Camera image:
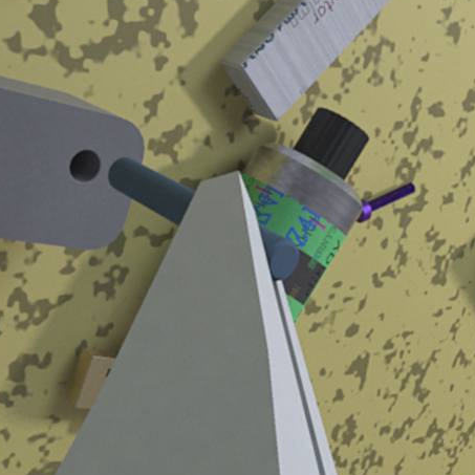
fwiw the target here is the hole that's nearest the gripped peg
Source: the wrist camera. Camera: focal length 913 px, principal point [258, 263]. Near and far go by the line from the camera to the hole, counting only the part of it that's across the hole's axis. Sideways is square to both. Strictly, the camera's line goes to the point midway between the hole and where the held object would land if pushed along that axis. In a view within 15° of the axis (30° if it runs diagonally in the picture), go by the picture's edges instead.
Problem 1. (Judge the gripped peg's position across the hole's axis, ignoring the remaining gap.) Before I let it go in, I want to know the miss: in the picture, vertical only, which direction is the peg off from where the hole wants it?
Up
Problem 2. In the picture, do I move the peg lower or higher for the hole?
Move it lower in the picture.
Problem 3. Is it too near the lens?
Yes
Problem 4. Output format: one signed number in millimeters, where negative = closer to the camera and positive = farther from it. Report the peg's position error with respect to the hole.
-4
